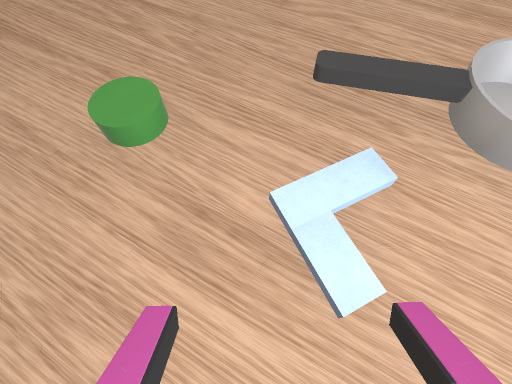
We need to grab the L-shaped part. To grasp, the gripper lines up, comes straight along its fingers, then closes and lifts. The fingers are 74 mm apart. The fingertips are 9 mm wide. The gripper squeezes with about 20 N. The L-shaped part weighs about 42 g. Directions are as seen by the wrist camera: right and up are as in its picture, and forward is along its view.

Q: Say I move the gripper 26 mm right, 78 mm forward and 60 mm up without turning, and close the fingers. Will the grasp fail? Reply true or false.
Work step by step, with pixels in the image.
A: Open fingertips: (255, 165) and (370, 164)
Their height above the table: 31 mm
Way in: clear.
Between the pads: nothing. They close 24 mm short of it.
Answer: true
